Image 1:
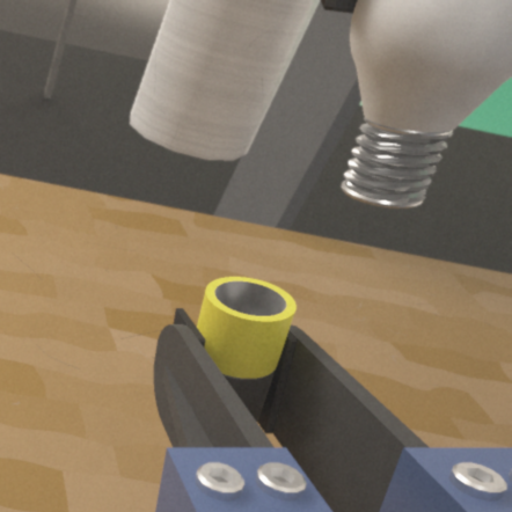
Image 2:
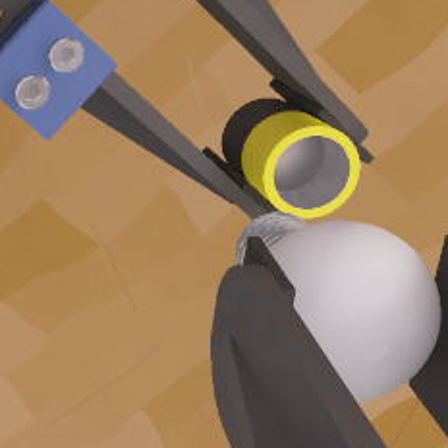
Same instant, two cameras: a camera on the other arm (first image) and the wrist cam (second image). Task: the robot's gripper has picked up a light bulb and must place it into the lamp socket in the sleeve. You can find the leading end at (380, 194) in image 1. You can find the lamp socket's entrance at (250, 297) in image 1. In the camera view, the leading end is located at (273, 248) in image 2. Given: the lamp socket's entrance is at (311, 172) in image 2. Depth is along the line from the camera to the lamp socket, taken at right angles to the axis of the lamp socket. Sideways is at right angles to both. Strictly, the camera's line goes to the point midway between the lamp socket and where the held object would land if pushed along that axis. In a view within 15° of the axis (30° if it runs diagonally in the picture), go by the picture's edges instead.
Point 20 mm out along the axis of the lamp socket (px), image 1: (278, 198)
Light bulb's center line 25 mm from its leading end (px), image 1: (444, 27)
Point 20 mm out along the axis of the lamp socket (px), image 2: (358, 205)
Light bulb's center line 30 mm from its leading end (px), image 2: (349, 323)
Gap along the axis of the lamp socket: 23.4 mm
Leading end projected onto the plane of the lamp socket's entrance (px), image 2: (229, 205)
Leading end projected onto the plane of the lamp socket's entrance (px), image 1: (334, 315)
